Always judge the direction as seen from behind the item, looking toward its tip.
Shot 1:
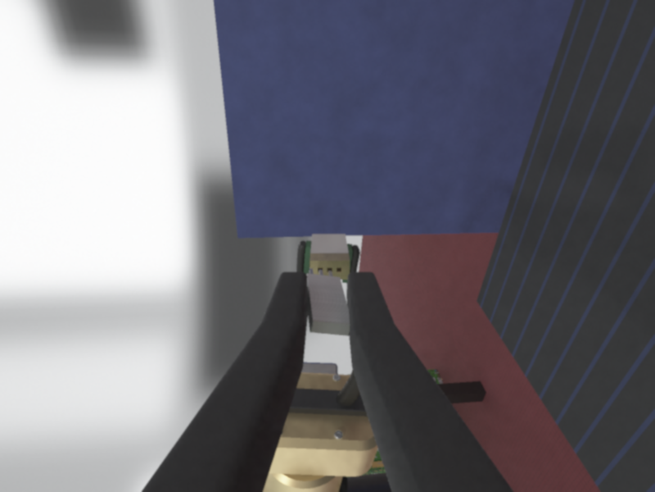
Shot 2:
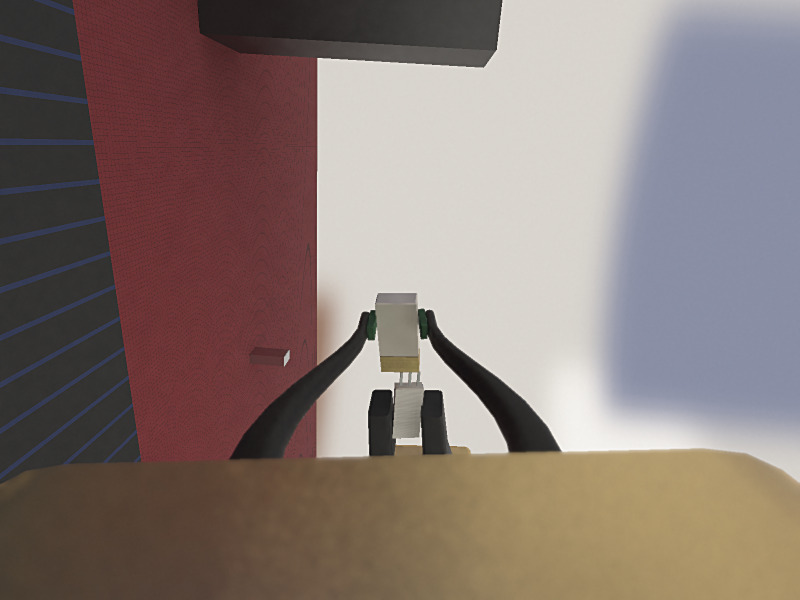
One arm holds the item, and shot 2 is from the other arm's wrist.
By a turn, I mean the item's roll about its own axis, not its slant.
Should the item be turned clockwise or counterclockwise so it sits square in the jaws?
counterclockwise
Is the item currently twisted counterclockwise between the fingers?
no
